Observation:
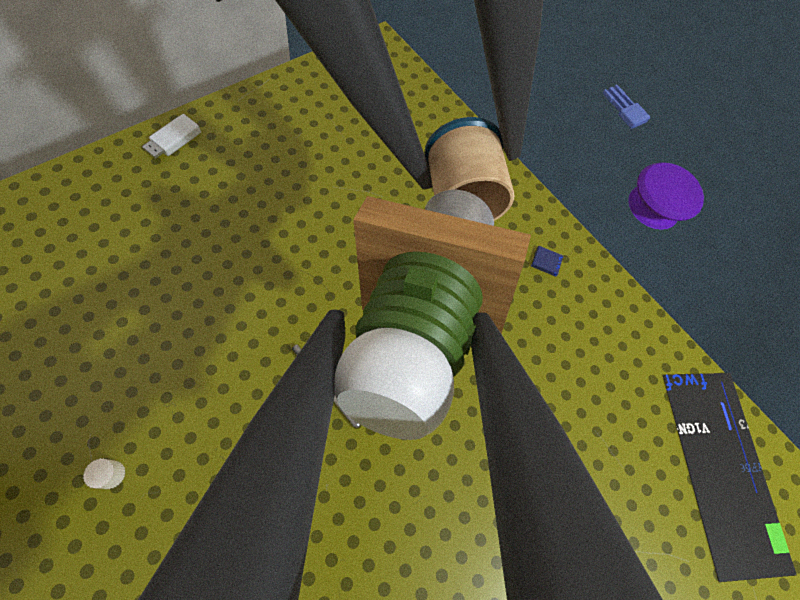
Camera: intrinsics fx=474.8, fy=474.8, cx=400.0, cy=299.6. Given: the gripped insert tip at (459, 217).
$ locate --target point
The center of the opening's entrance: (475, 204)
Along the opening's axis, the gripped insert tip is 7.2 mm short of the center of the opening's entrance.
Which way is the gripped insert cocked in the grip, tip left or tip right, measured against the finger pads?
Right

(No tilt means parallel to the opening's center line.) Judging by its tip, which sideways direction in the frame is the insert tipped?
Right

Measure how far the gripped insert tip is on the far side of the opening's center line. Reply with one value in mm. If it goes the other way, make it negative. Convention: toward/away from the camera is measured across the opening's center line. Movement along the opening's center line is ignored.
-4

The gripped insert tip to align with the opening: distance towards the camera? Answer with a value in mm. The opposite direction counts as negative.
-4

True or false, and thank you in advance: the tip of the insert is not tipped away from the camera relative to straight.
False

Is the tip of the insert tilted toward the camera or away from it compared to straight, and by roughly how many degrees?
Away from the camera, 16°

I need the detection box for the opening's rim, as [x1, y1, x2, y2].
[440, 180, 510, 226]

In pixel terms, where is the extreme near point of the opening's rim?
(471, 182)

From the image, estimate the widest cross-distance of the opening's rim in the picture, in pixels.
71

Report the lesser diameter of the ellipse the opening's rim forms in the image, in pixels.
43

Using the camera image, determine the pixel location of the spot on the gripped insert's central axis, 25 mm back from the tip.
(443, 258)

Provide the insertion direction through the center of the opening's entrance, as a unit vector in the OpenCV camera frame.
[-0.10, -0.88, 0.47]

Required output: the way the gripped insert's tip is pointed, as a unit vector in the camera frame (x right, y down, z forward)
[0.33, -0.75, 0.57]

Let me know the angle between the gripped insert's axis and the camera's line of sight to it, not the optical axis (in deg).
43

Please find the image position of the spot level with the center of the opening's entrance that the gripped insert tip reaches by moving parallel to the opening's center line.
(456, 203)
